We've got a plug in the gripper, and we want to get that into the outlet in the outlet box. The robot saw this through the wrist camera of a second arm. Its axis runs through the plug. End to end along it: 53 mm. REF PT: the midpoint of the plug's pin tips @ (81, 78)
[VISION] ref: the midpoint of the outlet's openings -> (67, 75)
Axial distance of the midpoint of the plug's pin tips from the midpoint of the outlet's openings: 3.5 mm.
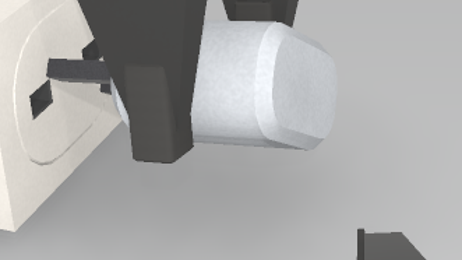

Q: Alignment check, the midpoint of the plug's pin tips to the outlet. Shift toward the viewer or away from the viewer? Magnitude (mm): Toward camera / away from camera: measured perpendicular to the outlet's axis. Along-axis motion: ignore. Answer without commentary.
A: Away, 0.1 mm
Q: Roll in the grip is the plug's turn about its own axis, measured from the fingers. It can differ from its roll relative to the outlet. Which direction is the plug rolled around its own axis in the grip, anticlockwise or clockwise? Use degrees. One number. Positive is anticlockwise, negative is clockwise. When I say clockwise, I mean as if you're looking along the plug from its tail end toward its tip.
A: -25
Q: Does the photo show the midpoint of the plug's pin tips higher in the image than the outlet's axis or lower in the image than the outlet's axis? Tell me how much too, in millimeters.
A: Lower, 0.1 mm
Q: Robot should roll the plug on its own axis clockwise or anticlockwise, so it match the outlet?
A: anticlockwise
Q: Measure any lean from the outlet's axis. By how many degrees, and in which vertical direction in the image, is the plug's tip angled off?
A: 5° down
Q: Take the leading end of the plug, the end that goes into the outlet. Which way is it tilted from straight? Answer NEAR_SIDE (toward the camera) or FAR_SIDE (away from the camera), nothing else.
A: FAR_SIDE
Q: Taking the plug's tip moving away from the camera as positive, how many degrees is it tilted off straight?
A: 3°
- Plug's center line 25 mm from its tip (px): (183, 83)
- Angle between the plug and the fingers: 90°
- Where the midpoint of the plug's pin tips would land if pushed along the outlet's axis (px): (67, 75)
